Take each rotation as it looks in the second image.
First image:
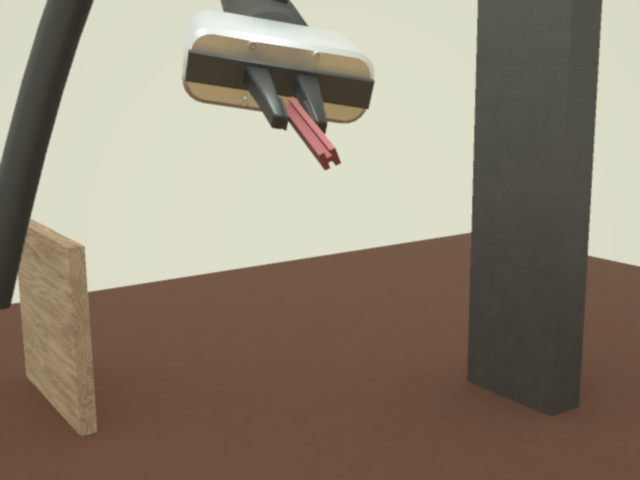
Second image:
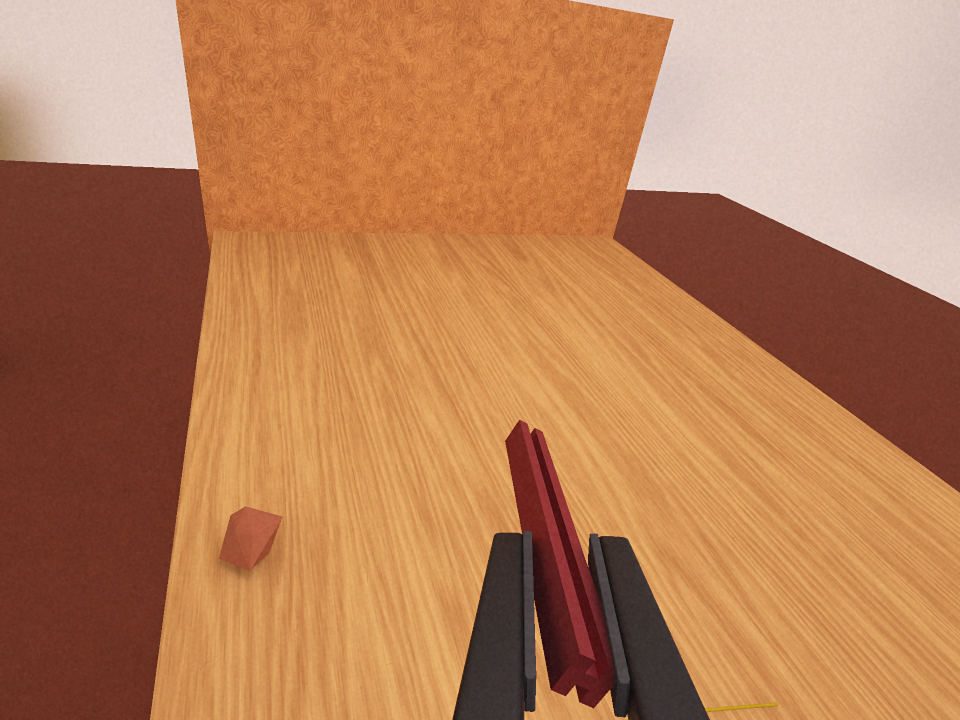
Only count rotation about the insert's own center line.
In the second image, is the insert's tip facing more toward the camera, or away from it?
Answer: Away
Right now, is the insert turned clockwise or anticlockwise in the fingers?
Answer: Clockwise
